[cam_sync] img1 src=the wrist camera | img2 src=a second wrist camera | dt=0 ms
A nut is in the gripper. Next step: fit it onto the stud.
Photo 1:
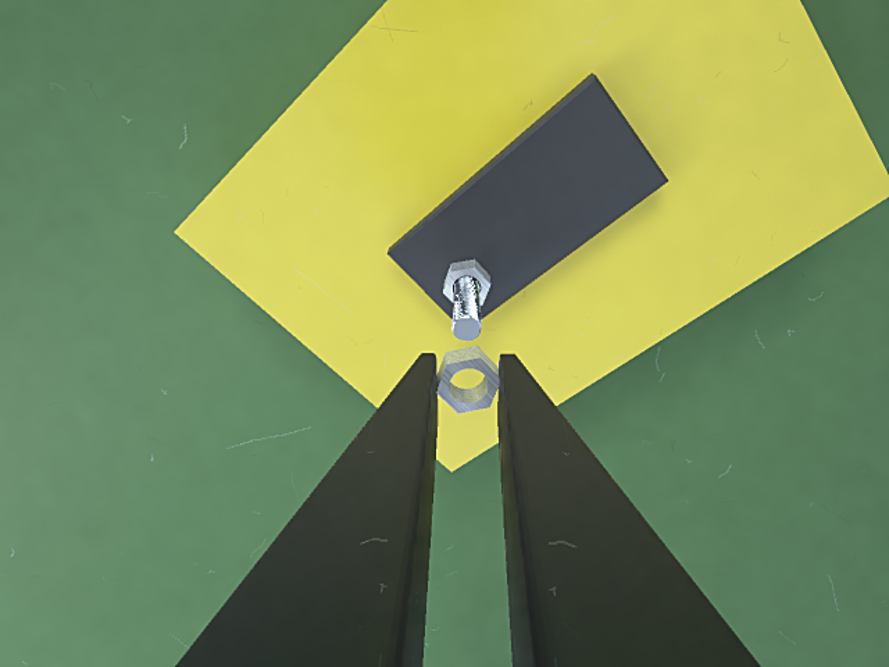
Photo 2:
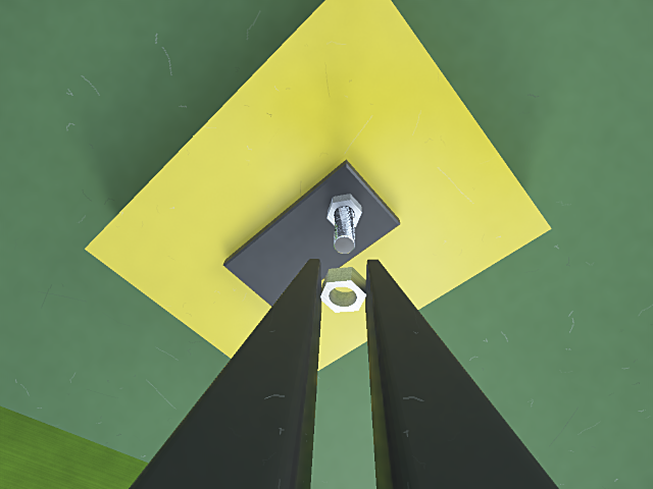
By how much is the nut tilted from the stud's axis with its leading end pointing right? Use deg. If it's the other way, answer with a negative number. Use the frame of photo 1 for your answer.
-4
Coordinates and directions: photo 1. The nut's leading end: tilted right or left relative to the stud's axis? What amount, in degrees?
4° left
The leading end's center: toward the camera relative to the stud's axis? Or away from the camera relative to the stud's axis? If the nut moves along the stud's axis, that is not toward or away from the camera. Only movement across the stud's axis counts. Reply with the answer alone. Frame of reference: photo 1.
toward
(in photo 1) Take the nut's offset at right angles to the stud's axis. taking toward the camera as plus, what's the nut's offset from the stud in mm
+0.7 mm
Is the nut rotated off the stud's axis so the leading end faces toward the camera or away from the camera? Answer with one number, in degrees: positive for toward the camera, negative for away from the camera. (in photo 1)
-7
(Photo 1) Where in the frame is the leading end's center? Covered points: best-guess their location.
(466, 372)
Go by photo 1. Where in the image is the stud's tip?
(466, 329)
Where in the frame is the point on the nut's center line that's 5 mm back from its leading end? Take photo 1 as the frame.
(468, 386)
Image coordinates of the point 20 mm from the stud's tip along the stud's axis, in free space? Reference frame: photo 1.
(466, 387)
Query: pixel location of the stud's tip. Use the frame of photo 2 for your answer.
(344, 245)
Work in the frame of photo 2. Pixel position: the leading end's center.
(344, 282)
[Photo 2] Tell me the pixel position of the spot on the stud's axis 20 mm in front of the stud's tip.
(344, 288)
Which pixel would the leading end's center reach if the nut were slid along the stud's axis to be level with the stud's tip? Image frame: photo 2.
(344, 247)
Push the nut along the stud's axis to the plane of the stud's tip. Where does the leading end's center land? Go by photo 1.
(466, 326)
